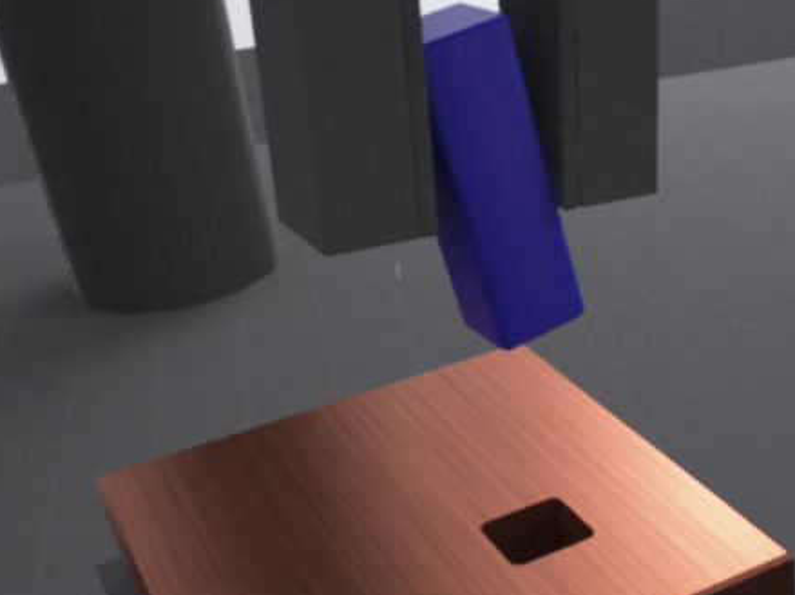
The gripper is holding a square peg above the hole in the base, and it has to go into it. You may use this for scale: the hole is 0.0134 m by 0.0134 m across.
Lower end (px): (525, 319)
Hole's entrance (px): (536, 530)
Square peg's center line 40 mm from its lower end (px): (438, 26)
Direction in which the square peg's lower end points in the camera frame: [0.19, 0.82, 0.53]
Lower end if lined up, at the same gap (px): (504, 325)
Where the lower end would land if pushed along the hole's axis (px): (555, 524)

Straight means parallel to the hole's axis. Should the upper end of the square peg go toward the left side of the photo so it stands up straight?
No

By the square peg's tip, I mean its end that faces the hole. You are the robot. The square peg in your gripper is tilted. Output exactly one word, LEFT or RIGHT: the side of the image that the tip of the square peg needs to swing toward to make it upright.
LEFT

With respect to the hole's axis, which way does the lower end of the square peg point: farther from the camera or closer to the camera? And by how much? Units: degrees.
Farther, 2 degrees

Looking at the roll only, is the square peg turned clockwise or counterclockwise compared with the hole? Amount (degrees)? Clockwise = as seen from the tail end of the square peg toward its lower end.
Counterclockwise, 3 degrees

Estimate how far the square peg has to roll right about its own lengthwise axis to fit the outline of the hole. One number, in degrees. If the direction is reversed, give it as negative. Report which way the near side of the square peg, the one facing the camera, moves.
-3

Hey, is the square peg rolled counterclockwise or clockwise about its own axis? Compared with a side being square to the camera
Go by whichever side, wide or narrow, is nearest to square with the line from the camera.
Counterclockwise

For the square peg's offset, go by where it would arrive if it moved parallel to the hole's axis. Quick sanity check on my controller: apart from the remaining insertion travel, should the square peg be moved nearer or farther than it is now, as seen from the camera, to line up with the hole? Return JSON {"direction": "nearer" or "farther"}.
{"direction": "nearer"}

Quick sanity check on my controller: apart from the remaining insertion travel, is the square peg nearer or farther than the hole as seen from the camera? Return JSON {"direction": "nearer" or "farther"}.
{"direction": "farther"}
